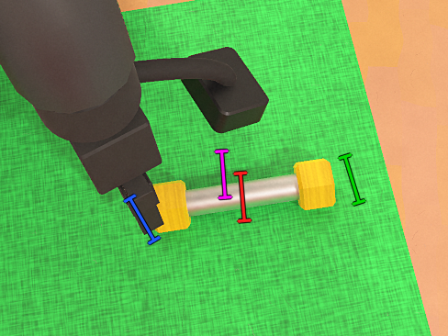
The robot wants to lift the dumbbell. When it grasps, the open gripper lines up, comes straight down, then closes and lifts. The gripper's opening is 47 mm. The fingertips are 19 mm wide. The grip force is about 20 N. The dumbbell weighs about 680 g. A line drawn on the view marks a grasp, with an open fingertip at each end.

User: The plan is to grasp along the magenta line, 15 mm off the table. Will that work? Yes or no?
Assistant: No
